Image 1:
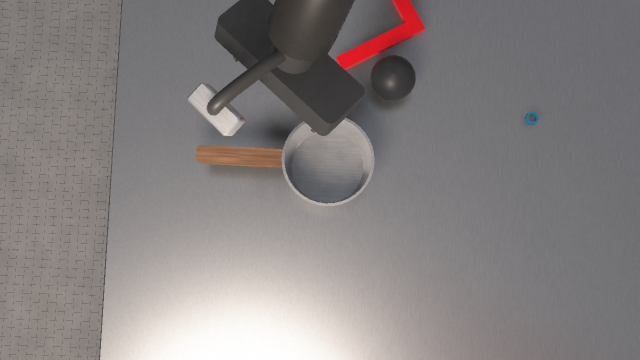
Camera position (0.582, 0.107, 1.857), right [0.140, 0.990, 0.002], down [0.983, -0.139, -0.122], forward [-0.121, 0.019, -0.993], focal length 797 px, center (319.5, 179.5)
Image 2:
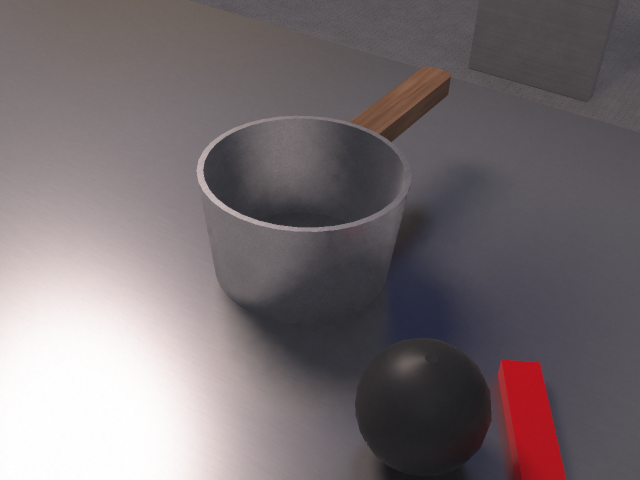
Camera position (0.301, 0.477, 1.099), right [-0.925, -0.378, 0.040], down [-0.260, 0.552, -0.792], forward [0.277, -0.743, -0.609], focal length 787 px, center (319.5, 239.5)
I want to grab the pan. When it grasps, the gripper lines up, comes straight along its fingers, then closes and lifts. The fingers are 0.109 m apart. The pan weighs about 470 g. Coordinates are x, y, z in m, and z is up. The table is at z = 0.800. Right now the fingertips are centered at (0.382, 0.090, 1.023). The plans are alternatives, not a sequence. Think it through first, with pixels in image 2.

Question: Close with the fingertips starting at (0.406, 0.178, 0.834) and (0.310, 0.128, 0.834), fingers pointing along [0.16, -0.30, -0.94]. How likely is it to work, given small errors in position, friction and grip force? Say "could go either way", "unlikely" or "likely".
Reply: Open fingertips: (330, 273) and (531, 267)
Their height above the table: 0.034 m
Way in: a finger hits the pan at (330, 229).
Answer: unlikely

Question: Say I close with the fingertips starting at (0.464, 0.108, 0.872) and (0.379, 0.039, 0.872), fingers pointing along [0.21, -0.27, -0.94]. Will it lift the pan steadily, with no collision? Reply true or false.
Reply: Open fingertips: (286, 126) and (457, 107)
Their height above the table: 0.072 m
Way in: clear.
Between the pads: nothing. They close 0.002 m short of it.
Answer: false
